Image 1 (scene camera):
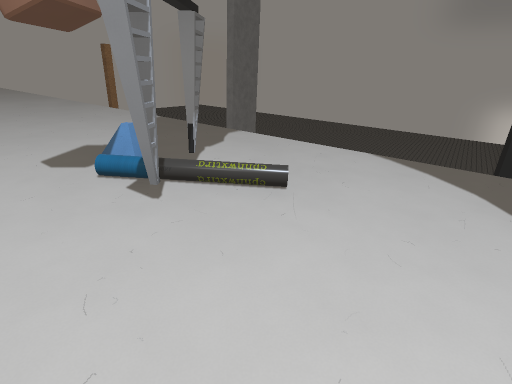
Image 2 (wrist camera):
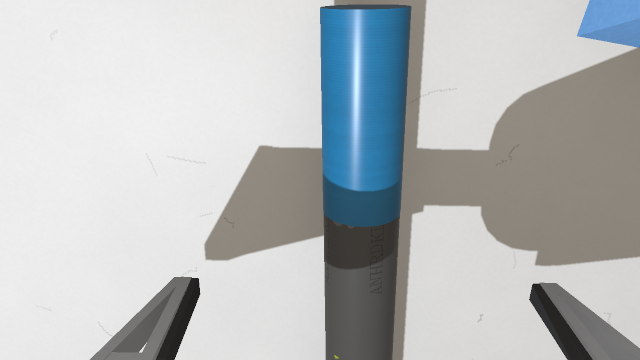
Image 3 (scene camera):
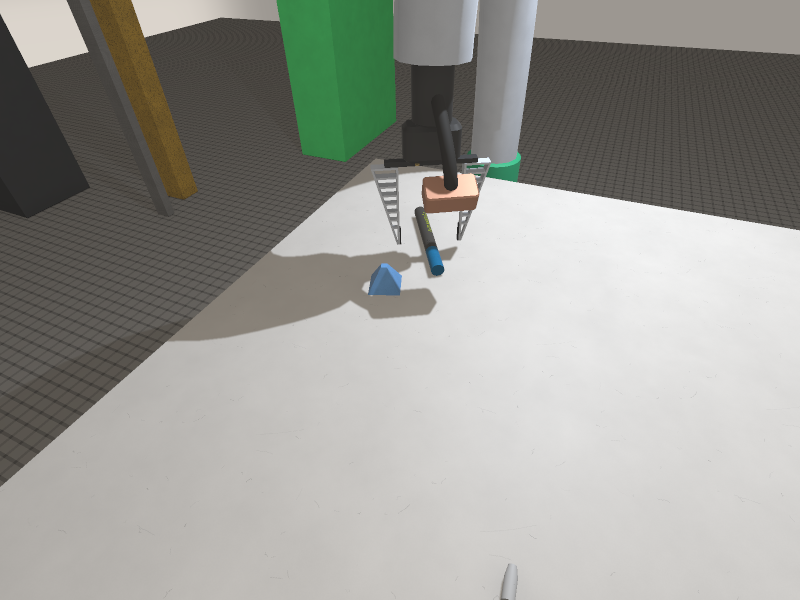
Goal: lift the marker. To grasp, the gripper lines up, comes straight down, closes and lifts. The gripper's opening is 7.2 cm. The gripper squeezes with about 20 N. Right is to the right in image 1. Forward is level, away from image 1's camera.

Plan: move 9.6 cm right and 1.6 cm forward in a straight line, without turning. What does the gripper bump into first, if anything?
Nothing
